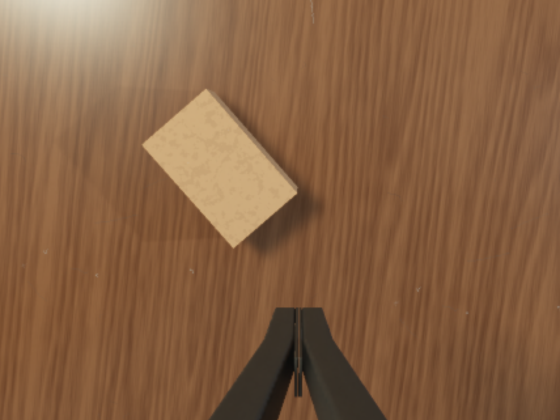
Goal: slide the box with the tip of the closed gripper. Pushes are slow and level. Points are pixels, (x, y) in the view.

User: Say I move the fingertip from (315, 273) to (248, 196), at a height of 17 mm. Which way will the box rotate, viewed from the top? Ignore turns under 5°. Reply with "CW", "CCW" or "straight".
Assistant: straight
